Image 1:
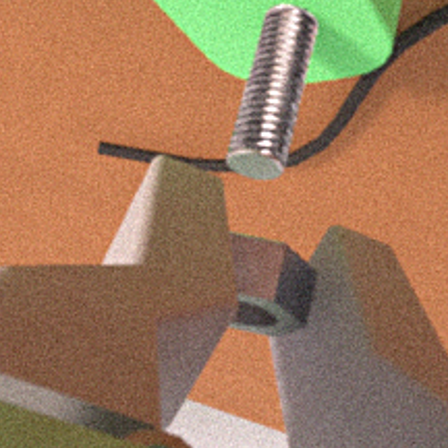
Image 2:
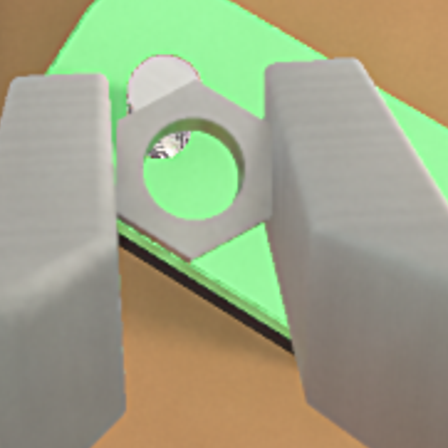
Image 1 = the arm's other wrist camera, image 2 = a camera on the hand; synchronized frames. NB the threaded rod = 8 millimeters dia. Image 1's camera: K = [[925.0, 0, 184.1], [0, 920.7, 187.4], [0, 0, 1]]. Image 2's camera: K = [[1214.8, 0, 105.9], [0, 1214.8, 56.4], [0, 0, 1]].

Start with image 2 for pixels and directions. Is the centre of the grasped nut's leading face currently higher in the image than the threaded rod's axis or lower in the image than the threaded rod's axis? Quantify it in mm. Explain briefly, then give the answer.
Leading end at (189, 178), threaded rod at (165, 89)
Gap along the axis ≈ 16.5 mm
Pushed straight on, it lands at (181, 197)
Its miss has a component of 108.0 px toward the bottom of the picture
Scale that way ≈ 9.77 px/mm
Offset = 108.0 / 9.77 = 11.1 mm
=> Lower, 11.1 mm
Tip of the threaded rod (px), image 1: (254, 166)
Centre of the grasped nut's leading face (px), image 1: (253, 257)
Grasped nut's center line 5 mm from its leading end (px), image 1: (243, 297)
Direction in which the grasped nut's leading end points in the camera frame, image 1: [0.25, -0.88, 0.41]
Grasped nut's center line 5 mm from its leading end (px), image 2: (192, 170)
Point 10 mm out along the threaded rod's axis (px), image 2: (168, 69)
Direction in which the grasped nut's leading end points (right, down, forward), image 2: [0.02, 0.22, 0.98]
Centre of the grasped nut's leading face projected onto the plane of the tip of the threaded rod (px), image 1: (284, 132)
